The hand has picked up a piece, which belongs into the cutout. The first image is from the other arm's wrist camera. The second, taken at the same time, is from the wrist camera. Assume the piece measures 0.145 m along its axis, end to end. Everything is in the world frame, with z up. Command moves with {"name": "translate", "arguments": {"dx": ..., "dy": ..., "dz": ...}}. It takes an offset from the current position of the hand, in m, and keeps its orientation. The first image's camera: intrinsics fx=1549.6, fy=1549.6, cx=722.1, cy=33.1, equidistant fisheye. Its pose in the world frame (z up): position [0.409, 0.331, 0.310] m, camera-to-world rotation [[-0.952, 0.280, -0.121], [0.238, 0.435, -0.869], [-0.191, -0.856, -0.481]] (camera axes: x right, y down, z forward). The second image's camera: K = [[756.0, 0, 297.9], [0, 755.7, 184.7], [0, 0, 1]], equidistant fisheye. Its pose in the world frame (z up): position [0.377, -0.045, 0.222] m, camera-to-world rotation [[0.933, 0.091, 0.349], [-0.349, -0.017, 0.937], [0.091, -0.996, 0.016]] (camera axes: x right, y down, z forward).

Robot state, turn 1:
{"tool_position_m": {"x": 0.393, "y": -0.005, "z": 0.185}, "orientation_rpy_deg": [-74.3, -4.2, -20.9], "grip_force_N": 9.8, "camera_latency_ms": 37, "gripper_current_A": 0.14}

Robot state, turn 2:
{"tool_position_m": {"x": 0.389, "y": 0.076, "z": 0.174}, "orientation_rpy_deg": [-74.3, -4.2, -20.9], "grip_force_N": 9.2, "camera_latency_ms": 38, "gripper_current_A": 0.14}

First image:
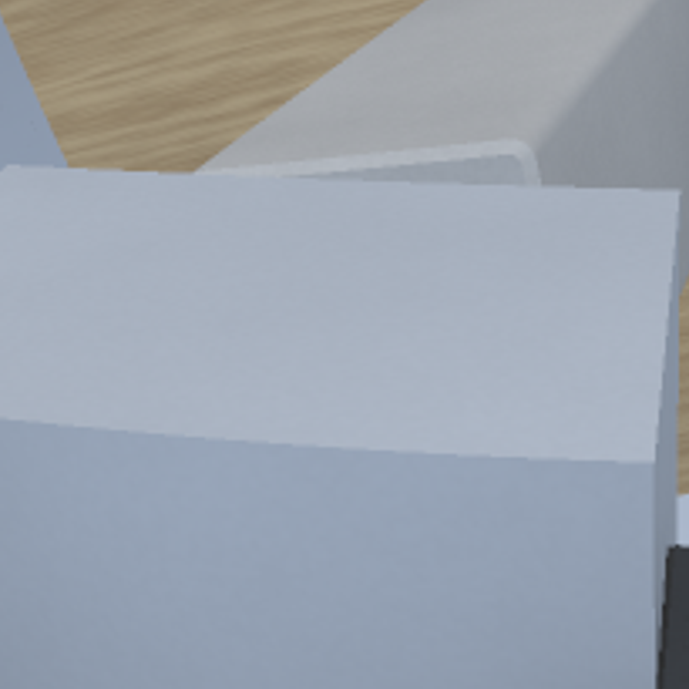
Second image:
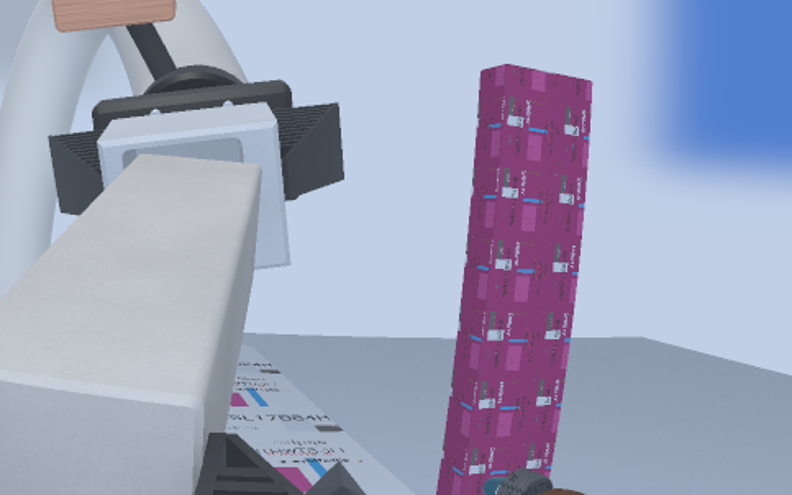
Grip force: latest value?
9.2 N
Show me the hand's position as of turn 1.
{"x": 0.393, "y": -0.005, "z": 0.185}
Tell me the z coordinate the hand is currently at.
0.174
